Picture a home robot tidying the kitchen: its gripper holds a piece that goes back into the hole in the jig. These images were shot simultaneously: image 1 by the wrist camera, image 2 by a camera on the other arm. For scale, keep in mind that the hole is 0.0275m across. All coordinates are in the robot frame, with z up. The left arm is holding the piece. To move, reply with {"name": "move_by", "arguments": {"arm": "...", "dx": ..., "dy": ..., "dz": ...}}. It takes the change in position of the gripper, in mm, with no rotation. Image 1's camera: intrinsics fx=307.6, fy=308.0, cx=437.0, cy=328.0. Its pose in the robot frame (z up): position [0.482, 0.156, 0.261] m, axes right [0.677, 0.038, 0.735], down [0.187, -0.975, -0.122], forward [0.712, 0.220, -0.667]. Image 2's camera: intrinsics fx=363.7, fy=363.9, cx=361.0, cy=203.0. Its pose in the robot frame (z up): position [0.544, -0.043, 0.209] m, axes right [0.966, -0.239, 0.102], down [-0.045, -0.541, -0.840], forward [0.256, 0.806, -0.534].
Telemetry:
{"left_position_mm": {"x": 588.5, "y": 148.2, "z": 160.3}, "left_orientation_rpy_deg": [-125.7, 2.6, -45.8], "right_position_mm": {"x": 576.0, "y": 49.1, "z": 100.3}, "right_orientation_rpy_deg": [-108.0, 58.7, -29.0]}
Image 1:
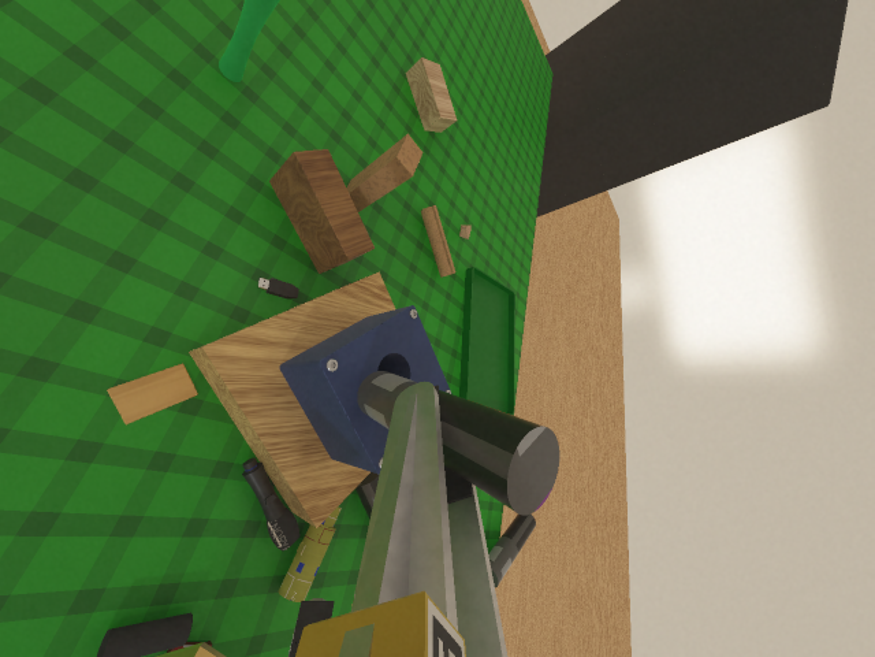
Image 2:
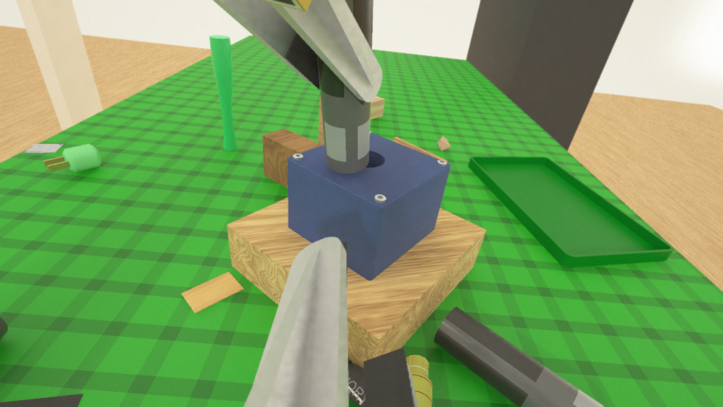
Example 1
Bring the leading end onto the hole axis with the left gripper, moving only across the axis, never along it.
{"name": "move_by", "arguments": {"arm": "left", "dx": 15.4, "dy": 12.8, "dz": 0.0}}
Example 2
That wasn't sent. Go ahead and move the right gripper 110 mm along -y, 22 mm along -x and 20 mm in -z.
{"name": "move_by", "arguments": {"arm": "right", "dx": -22.0, "dy": -110.0, "dz": -20.0}}
